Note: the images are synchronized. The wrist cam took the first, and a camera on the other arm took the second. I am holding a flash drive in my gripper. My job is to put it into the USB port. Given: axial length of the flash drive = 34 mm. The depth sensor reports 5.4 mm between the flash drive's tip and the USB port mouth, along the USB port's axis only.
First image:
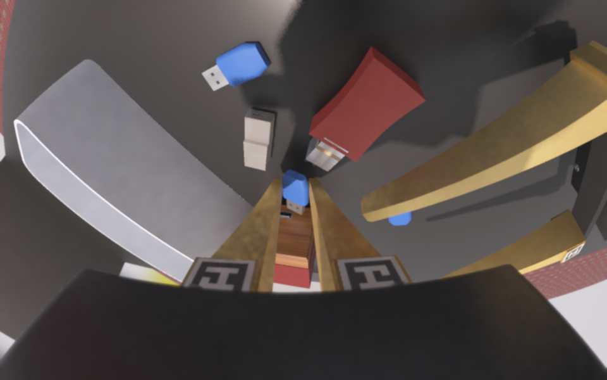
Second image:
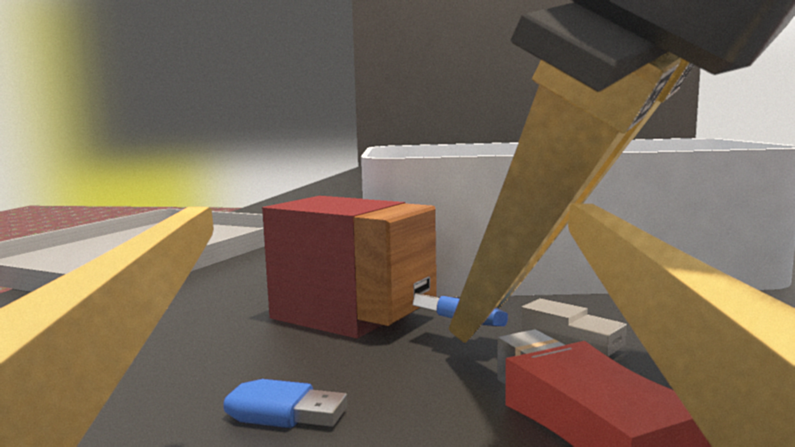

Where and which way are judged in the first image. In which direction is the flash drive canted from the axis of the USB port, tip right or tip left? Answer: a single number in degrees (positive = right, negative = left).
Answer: -3

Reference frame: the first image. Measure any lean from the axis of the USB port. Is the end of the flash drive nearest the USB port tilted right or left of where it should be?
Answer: left

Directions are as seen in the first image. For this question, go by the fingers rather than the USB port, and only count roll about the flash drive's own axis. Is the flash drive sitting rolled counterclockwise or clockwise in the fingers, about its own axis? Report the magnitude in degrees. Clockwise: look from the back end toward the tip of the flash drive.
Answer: Clockwise, 32°

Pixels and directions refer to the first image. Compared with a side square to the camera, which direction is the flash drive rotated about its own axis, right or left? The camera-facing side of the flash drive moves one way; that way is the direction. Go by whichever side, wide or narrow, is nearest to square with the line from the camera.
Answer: Left

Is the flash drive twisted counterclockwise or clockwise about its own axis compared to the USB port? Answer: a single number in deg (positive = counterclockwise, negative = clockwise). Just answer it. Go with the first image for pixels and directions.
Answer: -20

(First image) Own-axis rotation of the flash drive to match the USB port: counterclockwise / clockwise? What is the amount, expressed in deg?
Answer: Counterclockwise, 20°

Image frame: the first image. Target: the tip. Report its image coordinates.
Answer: x=295, y=209

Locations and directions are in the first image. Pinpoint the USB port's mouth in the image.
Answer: x=283, y=214

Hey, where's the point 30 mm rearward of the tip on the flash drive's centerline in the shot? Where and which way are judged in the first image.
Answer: x=295, y=180

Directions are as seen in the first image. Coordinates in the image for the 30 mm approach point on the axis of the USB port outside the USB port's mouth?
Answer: x=278, y=187

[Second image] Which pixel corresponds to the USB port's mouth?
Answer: x=421, y=286

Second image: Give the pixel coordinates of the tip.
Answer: x=421, y=300

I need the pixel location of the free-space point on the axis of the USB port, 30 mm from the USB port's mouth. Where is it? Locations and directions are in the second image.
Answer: x=489, y=297

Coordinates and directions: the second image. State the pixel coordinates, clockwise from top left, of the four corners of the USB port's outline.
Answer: x=414, y=285, x=429, y=277, x=429, y=288, x=414, y=296

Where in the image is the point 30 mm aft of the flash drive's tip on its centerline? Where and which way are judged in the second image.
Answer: x=490, y=316

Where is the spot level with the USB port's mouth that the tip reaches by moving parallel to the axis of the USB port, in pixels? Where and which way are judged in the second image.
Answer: x=410, y=298

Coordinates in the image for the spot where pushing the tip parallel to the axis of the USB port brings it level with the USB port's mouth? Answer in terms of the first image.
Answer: x=296, y=213
